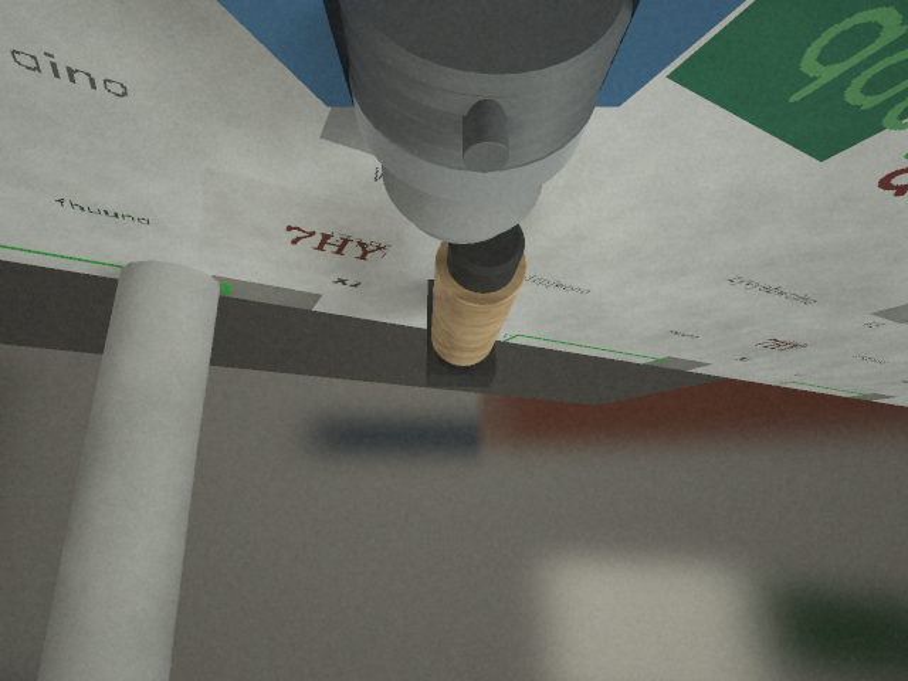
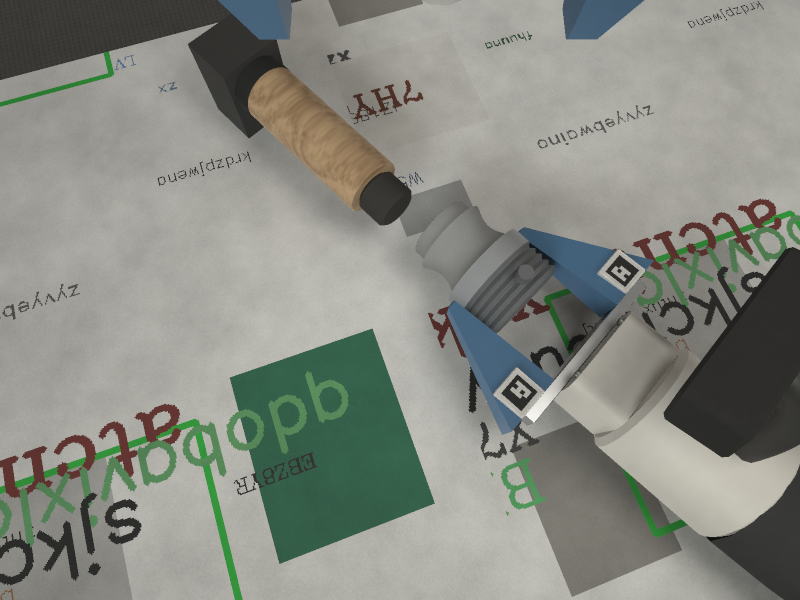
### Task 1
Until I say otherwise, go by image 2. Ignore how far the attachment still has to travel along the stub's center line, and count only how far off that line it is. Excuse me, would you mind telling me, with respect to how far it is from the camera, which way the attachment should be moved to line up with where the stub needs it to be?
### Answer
Nearer the camera

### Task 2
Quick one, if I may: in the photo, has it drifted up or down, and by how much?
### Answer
Up, 8.0 mm
